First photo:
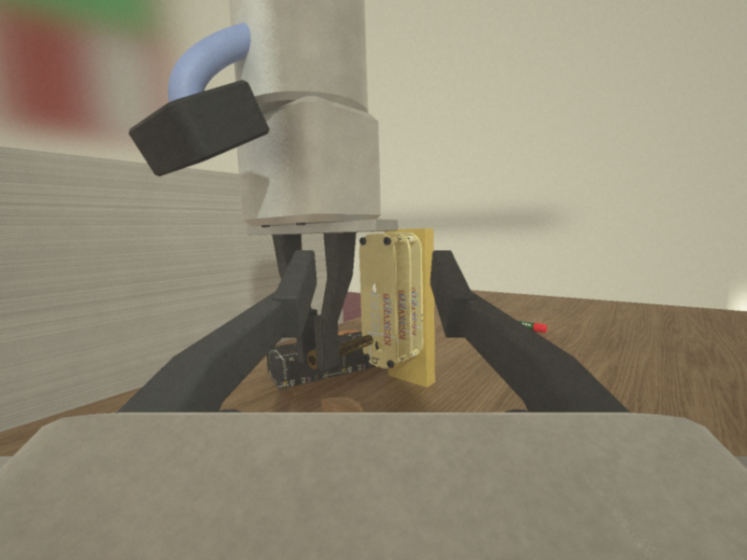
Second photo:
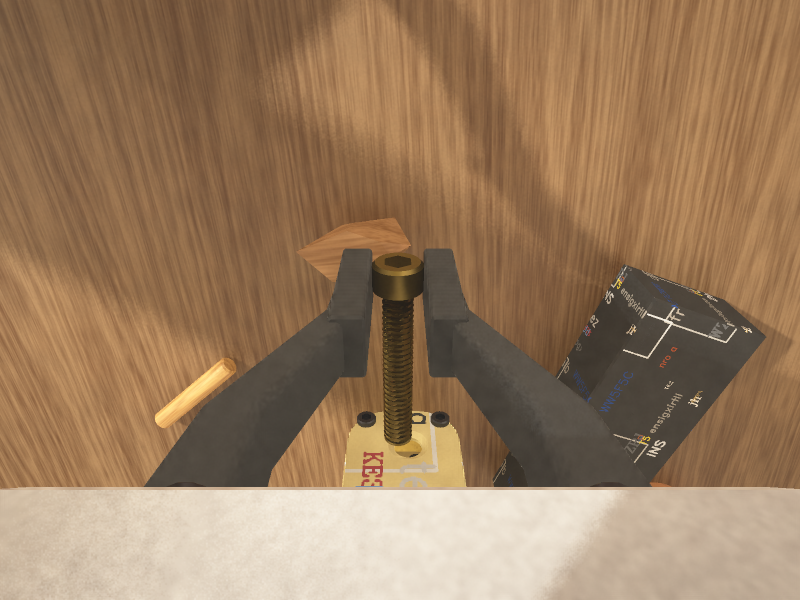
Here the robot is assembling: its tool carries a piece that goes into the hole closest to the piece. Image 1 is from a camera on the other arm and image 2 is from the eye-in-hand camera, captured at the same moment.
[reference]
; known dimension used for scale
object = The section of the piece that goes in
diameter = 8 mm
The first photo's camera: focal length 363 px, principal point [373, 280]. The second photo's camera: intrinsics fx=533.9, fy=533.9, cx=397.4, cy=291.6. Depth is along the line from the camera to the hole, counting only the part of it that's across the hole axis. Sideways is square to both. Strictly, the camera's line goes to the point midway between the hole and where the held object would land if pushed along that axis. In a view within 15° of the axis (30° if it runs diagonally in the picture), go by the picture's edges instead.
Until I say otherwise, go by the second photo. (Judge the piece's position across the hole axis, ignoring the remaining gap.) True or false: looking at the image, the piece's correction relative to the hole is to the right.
True
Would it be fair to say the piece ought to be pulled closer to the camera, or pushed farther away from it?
pushed
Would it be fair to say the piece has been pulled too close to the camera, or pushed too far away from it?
pulled
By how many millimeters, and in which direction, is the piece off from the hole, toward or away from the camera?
9.3 mm toward the camera
